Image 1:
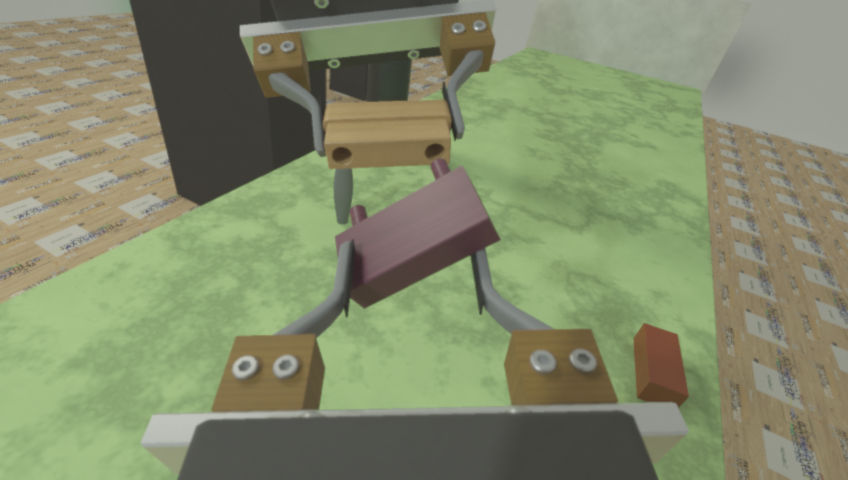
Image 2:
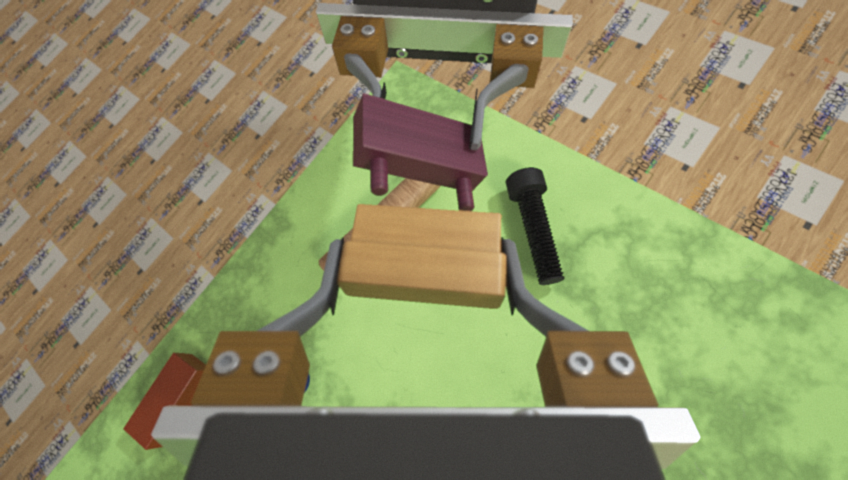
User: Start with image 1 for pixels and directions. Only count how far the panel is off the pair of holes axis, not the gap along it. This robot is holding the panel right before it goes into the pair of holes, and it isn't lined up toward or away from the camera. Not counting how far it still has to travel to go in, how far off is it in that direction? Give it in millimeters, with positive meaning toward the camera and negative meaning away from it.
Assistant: -6.8 mm
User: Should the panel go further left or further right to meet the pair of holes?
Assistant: left
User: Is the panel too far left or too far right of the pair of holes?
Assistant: right
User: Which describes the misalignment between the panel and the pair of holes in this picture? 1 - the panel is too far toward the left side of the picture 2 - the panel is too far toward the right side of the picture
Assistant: 2
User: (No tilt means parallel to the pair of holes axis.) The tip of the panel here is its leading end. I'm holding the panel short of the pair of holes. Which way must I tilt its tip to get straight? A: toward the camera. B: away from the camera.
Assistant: B
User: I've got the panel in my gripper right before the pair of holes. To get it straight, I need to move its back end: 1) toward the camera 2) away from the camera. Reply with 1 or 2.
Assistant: 1
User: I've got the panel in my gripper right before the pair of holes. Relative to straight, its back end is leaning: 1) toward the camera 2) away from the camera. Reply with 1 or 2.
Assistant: 2
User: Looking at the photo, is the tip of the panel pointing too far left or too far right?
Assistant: It's pointing too far left.
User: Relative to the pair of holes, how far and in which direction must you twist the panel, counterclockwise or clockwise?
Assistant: Twist it 27° clockwise.
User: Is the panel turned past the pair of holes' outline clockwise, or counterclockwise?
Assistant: counterclockwise
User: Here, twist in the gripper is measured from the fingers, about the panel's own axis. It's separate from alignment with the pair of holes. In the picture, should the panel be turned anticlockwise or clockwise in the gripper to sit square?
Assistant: clockwise
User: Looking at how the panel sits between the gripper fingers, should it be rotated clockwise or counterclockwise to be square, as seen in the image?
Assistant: Clockwise
